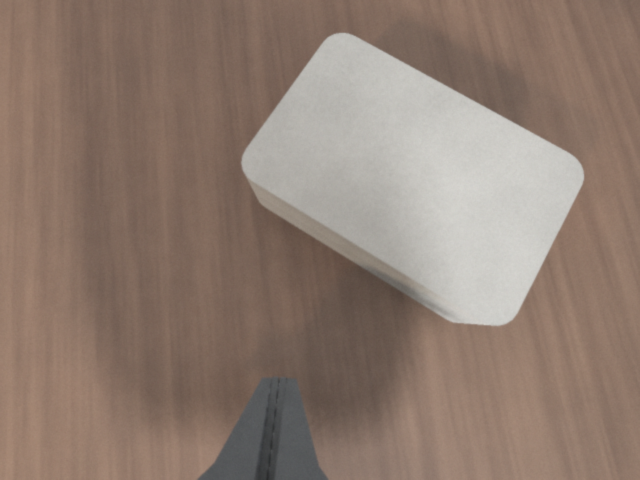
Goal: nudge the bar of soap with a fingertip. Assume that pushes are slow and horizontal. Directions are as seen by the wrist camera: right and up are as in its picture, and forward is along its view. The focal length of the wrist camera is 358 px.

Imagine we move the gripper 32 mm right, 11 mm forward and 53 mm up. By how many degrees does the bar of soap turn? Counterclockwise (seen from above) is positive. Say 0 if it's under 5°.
0
